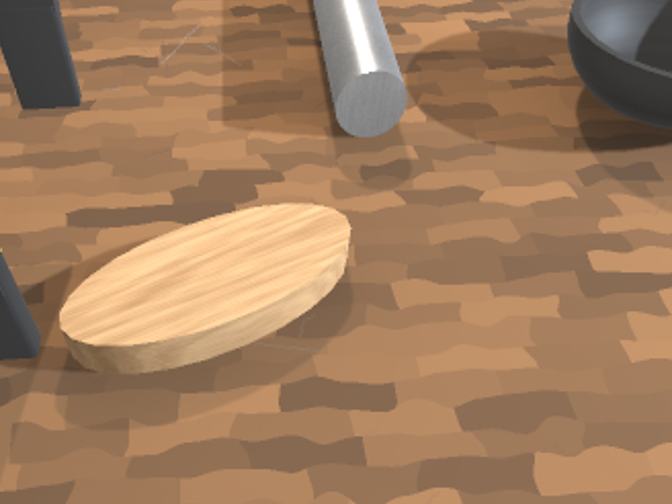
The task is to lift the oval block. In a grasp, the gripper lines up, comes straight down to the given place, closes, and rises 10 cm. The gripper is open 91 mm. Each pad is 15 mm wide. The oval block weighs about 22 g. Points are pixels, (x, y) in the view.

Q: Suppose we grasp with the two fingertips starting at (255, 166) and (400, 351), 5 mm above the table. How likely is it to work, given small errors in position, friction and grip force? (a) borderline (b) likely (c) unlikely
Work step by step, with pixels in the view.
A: Way in: clear.
The fingers overlap it by 8 mm from their tips.
Width at the pads: 31 mm
Once gripped, the pads press on it about 20° from head-on.
Weight: about 22 g
Center of mass: (214, 283), 35 mm horizontally from the middle of where it's gripped
The pads can hold that.
Answer: b
